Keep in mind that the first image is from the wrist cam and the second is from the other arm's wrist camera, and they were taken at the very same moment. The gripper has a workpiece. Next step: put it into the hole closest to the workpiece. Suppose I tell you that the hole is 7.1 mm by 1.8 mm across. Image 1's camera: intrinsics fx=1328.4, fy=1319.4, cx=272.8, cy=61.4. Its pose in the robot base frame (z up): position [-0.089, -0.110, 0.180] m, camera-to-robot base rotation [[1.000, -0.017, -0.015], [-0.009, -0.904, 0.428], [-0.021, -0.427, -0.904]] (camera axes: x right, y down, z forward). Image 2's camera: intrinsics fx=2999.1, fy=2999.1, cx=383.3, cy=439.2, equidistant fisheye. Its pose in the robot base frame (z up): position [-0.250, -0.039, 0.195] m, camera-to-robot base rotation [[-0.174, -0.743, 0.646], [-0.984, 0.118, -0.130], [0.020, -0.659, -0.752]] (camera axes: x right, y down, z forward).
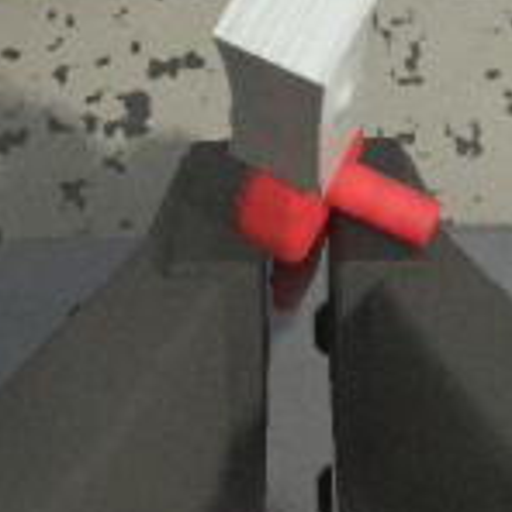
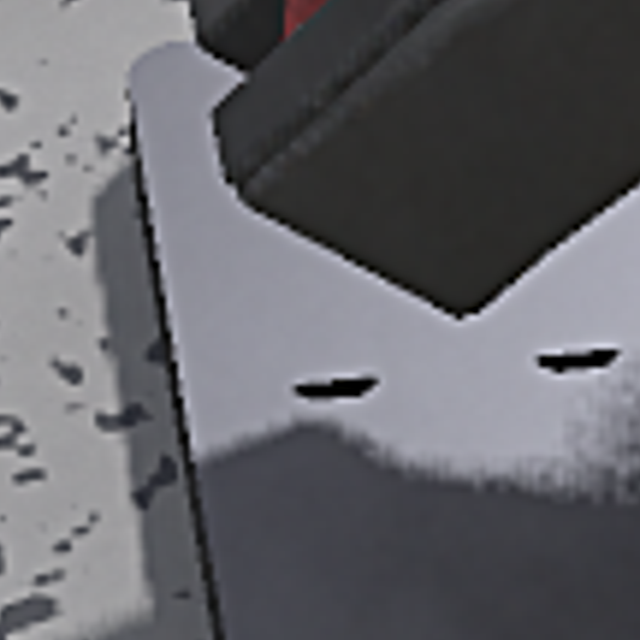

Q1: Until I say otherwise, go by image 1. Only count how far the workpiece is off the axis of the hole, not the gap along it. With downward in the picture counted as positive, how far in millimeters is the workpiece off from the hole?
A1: +0.7 mm
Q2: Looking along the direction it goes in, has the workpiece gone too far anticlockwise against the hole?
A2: No
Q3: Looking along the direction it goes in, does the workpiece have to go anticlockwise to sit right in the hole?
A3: Yes
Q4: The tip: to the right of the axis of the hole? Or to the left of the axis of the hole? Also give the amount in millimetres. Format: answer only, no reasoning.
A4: Left, 2.6 mm
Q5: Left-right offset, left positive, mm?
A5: 2.6 mm
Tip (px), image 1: (300, 294)
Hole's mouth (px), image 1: (320, 328)
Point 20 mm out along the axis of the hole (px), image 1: (322, 285)
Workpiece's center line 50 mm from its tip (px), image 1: (298, 130)
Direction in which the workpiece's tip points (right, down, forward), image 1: [0.02, 0.43, 0.90]
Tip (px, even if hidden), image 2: (352, 250)
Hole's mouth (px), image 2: (336, 389)
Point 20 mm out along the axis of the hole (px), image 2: (338, 217)
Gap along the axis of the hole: 18.8 mm
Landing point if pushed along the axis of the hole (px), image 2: (349, 411)
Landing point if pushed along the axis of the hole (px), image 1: (300, 333)
